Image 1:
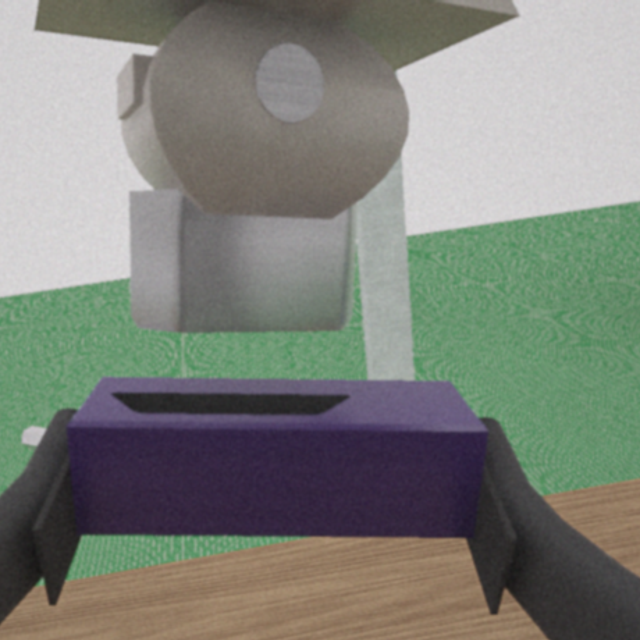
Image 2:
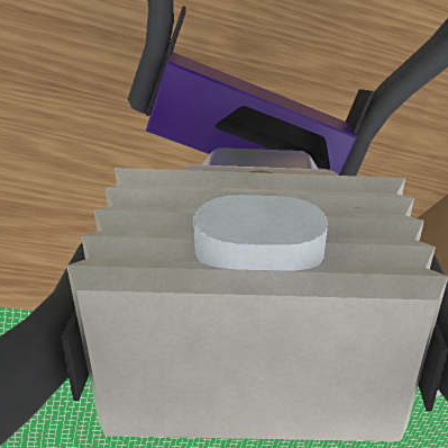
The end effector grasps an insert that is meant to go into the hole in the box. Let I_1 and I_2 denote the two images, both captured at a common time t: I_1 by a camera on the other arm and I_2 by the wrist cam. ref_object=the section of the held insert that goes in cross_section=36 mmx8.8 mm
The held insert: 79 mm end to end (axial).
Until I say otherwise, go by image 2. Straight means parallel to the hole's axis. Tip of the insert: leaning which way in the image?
Right
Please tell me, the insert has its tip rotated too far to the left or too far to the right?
Too far to the right.
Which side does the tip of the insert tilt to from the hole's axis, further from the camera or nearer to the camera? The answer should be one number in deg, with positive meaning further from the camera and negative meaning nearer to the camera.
-6
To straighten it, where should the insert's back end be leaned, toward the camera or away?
It should be leaned toward the camera.
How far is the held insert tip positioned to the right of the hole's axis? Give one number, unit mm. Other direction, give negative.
-6.9
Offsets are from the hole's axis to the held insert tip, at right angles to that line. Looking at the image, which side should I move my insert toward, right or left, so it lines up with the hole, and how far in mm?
Right, 6.9 mm
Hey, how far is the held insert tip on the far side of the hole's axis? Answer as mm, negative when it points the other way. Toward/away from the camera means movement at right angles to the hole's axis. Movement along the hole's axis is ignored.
3.5
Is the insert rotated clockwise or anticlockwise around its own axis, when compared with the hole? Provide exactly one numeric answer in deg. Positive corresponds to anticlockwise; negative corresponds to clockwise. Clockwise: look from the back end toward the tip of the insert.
20
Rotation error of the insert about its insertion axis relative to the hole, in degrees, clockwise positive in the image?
-20
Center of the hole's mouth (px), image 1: [229, 403]
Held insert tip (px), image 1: [255, 329]
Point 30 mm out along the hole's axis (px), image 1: [227, 189]
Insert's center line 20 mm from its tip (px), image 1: [258, 190]
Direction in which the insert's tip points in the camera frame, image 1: [-0.03, 0.97, 0.23]
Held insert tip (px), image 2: [260, 163]
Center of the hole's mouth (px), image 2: [278, 135]
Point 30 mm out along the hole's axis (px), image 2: [289, 169]
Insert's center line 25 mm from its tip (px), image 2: [259, 208]
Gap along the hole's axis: 9.5 mm
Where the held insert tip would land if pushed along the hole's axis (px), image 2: [258, 153]
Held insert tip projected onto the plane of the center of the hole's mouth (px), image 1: [255, 388]
